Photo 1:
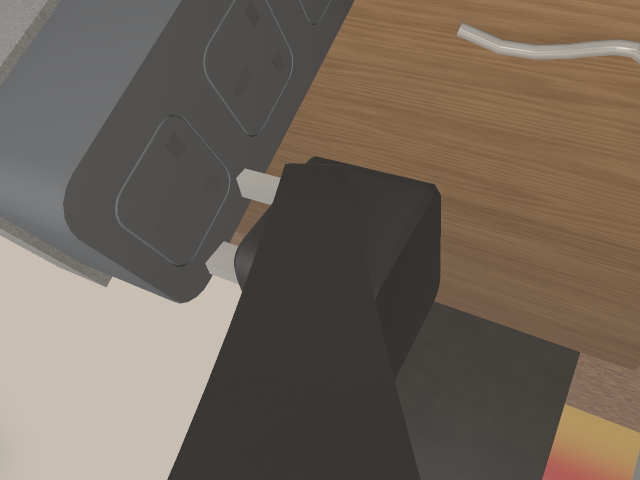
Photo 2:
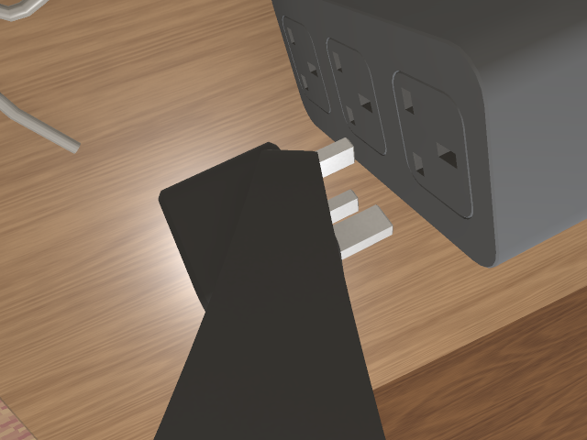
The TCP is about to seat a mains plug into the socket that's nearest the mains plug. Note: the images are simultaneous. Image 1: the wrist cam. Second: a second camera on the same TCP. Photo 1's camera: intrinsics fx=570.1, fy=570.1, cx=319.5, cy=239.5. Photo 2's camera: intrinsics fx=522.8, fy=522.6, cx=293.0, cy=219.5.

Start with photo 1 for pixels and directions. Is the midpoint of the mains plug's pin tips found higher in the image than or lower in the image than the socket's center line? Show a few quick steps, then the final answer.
Leading end at (232,236), socket at (179,194)
Gap along the axis ≈ 24.1 mm
Pushed straight in, it lands at (162,214)
Its miss has a component of 23.2 px down in the image
Scale that way ≈ 3.54 px/mm
Offset = 23.2 / 3.54 = 6.6 mm
=> Lower
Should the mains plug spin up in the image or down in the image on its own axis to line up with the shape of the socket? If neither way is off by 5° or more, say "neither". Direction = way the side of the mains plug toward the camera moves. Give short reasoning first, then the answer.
Across its leading end, its midline runs from (206,268) to (255,208)
Matched to the socket, that would run from (211,275) to (251,199)
So it's rolled about 19° up in the image
=> Down
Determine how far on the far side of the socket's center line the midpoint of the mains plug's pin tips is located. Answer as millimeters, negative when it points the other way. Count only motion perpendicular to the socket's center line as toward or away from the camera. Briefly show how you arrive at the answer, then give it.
Photo 1: leading end at (232,236), socket at (179,194)
Photo 2: leading end at (371,199), socket at (431,145)
Let g be the gap along the axis, d the offset away from photo 1's camera, and s the offset downward in photo 1
s ≈ 6.6 mm
In photo 1 it looks 15.8 mm out along the axis: 0.77 g + 0.64 d - 0.02 s = 15.8
In photo 2 it looks 6.1 mm across the axis (down is positive): -0.95 d + 0.31 s = 6.1
Solving: g = 24.2 mm, d = -4.3 mm
=> -4.3
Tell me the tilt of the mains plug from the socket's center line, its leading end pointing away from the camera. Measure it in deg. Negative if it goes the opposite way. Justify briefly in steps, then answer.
If it were straight, the mains plug would be seen about 56° from end-on
It's seen about 56° from end-on
Its rear end leans 56 - 56 = 0°
=> 0
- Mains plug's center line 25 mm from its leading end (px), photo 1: (314,263)
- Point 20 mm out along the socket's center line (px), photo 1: (235,212)
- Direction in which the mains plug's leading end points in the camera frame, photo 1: [-0.86, -0.27, 0.43]
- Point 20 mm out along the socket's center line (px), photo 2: (369,174)
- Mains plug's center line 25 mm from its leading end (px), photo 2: (288,239)
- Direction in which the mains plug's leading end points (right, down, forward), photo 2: [0.89, -0.43, 0.14]
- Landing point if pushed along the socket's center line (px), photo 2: (447,161)
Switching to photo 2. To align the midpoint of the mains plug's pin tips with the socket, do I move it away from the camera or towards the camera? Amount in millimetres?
4.8 mm away
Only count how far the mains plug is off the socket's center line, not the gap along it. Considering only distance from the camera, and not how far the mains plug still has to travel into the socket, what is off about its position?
It is too close to the camera
